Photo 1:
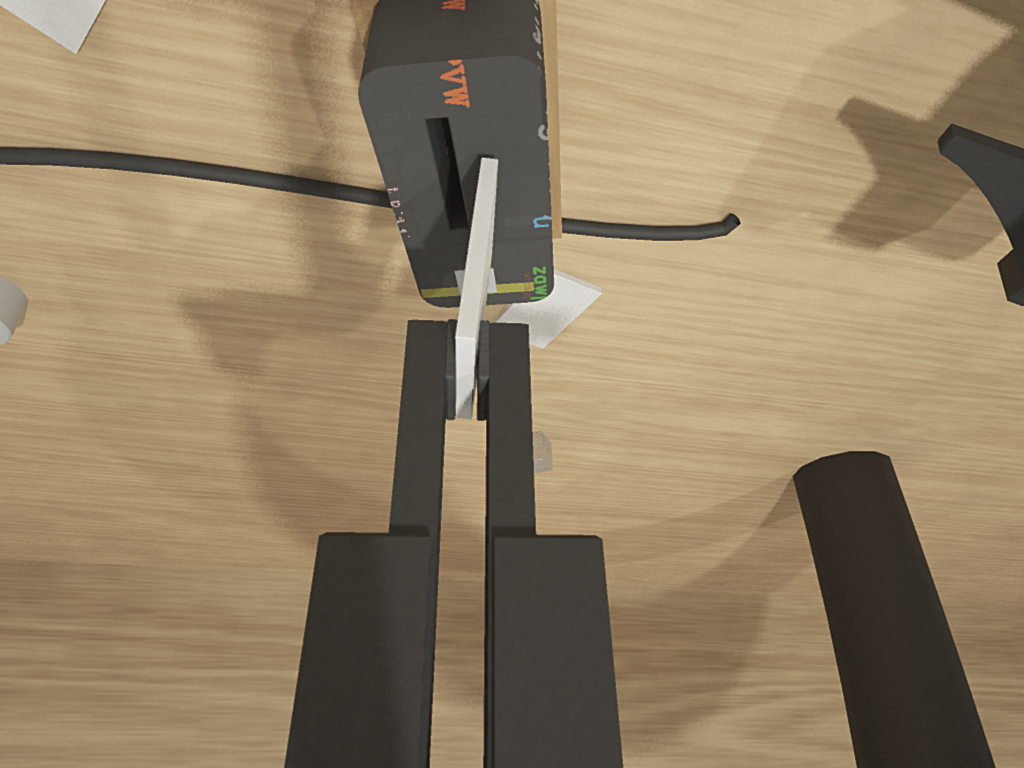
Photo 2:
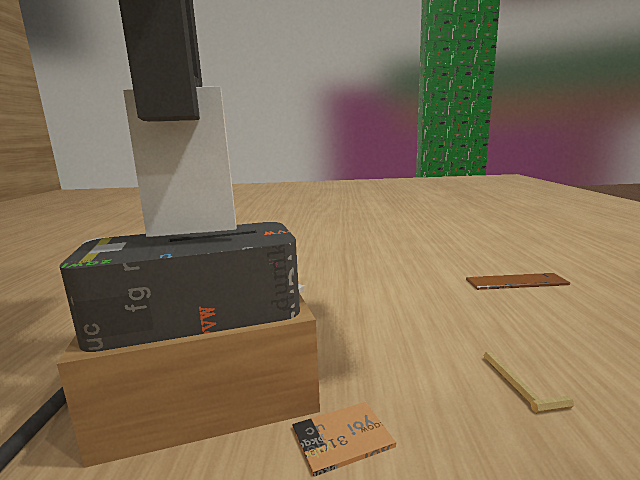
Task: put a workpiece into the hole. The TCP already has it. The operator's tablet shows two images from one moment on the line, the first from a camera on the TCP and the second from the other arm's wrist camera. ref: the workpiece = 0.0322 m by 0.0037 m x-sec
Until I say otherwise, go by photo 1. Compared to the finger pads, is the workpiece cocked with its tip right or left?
Right

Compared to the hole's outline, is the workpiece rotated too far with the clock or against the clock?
with

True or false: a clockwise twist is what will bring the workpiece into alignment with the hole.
False

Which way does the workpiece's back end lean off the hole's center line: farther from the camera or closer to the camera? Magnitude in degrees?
1° farther

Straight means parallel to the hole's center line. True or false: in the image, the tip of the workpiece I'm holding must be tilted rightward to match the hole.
False

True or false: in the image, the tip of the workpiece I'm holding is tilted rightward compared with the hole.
True

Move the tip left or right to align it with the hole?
Left

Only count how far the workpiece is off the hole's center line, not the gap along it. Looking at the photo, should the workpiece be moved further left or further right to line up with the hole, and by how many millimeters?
Further left, 9.6 mm

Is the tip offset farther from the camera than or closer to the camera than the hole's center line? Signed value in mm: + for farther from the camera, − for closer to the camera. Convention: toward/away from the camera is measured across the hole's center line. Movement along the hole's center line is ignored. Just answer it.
5.8

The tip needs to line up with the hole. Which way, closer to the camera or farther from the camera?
Closer
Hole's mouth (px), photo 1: [449, 179]
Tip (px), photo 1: [487, 210]
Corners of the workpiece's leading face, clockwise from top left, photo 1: [482, 157], [498, 159], [491, 255], [478, 254]
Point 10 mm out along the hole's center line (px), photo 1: [447, 207]
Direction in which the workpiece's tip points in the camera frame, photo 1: [0.07, -0.85, 0.52]
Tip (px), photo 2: [192, 232]
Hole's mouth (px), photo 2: [213, 235]
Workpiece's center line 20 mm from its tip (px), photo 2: [185, 178]
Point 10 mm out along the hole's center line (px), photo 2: [210, 211]
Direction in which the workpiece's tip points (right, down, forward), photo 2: [0.06, 0.98, 0.20]
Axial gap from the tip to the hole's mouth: 4.0 mm
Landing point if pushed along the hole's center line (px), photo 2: [194, 243]
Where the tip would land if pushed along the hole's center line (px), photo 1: [487, 199]
